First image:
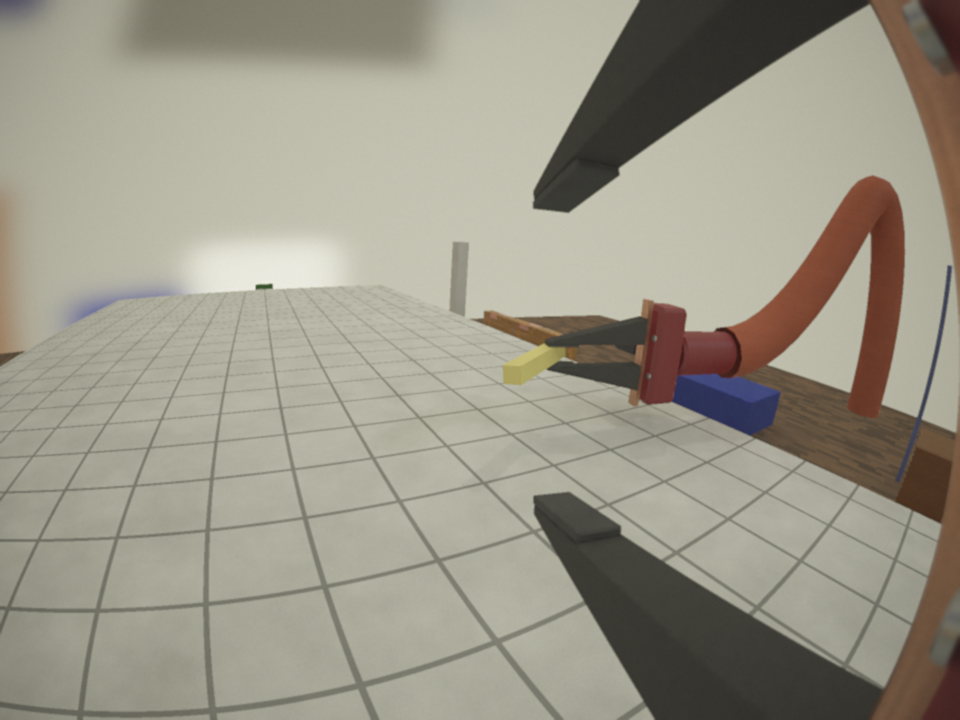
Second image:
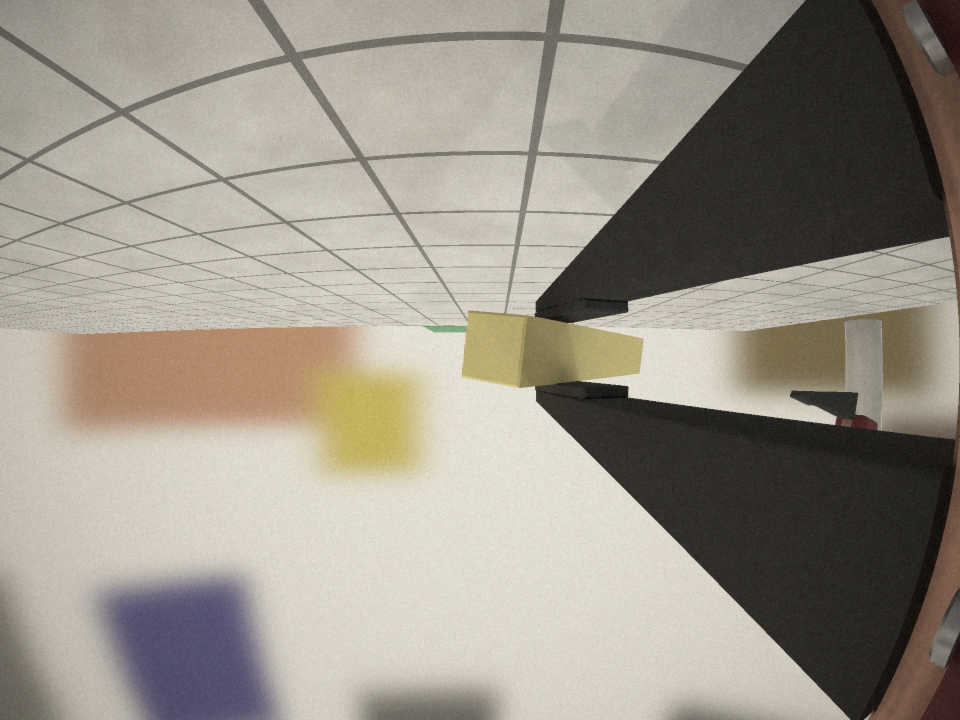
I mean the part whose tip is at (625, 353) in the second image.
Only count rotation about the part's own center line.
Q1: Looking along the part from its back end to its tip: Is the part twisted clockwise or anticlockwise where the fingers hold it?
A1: Clockwise
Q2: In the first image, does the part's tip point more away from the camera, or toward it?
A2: Toward
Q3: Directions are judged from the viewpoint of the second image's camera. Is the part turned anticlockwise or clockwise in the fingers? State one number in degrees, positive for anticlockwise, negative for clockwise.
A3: -7
